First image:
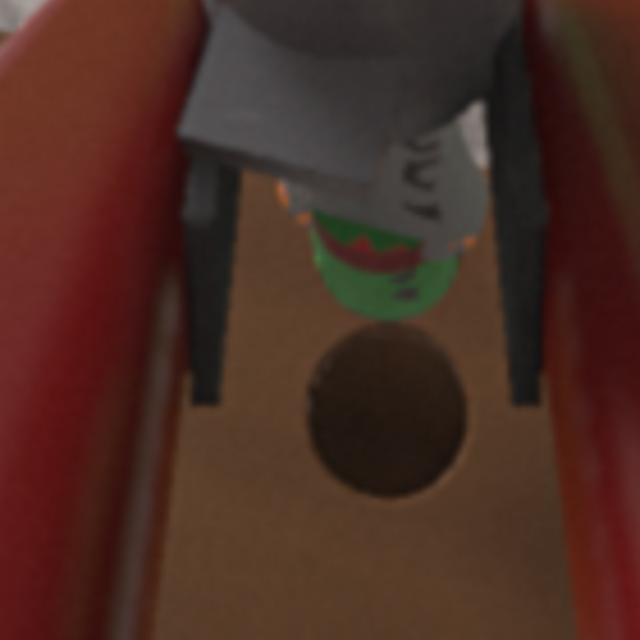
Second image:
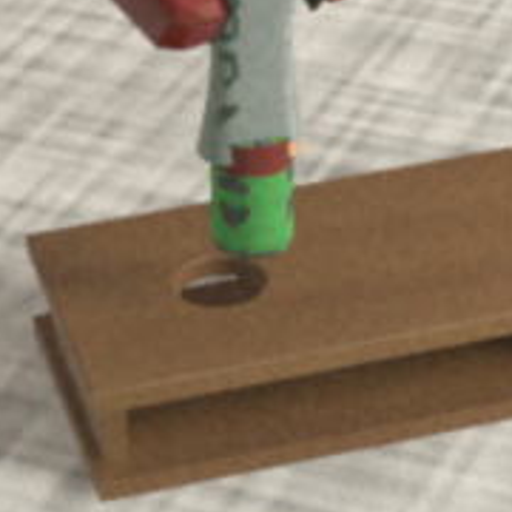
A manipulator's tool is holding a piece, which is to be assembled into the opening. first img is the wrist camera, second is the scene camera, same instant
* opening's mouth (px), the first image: (388, 410)
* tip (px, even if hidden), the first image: (388, 248)
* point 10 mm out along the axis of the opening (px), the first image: (390, 380)
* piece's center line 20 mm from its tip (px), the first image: (380, 158)
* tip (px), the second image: (252, 238)
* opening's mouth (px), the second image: (220, 280)
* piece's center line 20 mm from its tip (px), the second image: (252, 106)
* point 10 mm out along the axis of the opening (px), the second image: (216, 218)
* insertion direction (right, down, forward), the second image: [0.04, 0.89, 0.46]
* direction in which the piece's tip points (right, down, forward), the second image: [0.01, 0.89, 0.45]
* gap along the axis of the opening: 11 mm
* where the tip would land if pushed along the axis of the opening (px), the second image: (255, 310)
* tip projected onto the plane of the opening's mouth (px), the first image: (387, 290)
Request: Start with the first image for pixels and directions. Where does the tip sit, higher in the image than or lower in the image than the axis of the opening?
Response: higher
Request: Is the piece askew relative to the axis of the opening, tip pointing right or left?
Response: right
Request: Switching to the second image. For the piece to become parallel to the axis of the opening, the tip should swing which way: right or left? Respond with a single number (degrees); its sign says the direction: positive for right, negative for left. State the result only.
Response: 2
